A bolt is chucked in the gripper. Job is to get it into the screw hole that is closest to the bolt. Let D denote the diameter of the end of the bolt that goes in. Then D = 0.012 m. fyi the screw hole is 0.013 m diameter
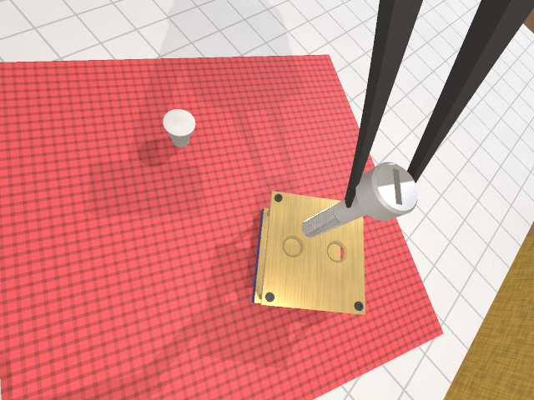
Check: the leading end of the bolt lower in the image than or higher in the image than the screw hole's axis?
higher

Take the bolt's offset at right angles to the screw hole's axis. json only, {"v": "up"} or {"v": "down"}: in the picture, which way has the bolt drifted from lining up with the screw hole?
{"v": "up"}

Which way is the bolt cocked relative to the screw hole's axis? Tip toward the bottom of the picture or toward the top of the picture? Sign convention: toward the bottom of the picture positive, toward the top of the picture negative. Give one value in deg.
1

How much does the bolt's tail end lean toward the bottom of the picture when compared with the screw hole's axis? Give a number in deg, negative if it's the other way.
-1

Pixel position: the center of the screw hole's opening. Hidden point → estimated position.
(293, 246)

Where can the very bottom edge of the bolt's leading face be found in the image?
(309, 237)

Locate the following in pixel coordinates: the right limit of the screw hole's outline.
(301, 246)

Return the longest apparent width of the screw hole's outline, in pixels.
18

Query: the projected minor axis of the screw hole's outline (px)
16

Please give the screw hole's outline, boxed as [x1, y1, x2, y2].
[284, 237, 301, 254]

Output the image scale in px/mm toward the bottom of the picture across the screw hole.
1.3

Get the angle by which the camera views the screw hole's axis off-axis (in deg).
17

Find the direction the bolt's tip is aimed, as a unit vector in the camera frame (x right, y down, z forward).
[-0.32, 0.32, 0.89]

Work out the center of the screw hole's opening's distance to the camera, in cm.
20.9 cm

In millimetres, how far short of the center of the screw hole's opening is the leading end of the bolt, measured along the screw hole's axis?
Unclear at this size: probably 14 to 36 mm. A closer look would help.

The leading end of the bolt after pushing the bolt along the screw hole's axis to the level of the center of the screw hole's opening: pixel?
(296, 238)
